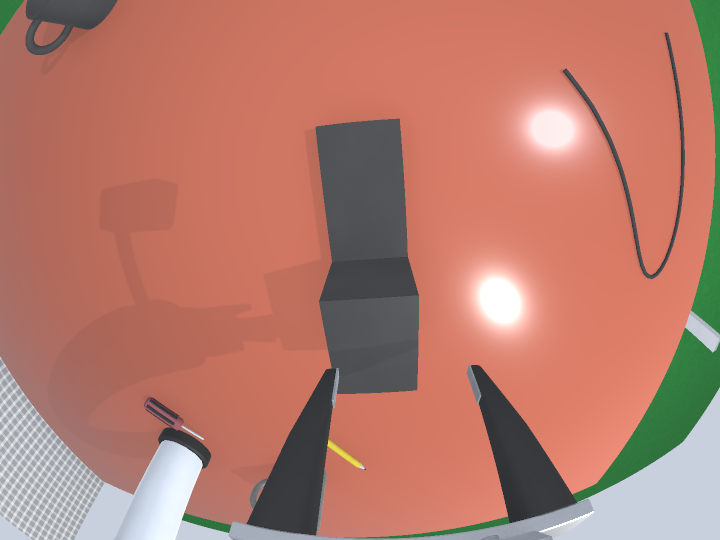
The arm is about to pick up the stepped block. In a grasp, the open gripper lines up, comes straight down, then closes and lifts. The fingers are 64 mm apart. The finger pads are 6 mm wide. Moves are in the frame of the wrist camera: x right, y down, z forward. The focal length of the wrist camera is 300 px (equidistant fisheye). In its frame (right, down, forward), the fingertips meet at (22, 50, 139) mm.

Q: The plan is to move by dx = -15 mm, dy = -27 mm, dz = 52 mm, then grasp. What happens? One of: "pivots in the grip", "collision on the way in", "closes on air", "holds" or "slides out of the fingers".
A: holds

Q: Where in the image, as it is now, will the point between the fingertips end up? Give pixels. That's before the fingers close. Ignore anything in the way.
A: (370, 304)

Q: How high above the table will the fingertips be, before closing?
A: 45 mm
